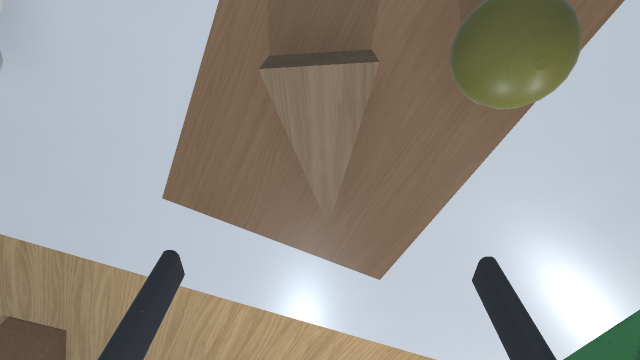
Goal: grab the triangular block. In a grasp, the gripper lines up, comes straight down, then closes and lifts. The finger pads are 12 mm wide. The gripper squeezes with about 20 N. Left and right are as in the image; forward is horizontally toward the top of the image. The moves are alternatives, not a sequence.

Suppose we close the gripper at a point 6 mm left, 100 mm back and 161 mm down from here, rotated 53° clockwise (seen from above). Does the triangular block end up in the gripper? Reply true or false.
false

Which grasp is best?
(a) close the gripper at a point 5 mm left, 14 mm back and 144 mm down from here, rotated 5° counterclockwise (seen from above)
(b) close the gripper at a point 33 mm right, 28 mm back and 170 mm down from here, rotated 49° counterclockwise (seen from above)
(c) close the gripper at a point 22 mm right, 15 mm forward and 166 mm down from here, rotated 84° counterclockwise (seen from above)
(a)

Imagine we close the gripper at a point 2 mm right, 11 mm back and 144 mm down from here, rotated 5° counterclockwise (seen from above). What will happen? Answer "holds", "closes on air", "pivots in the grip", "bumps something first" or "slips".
holds

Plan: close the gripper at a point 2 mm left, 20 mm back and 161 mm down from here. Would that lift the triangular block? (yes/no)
yes

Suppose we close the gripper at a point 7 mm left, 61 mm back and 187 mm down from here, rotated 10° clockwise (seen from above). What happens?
A finger hits the table on the way in.

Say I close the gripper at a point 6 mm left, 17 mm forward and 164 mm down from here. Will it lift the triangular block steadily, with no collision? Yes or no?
Yes
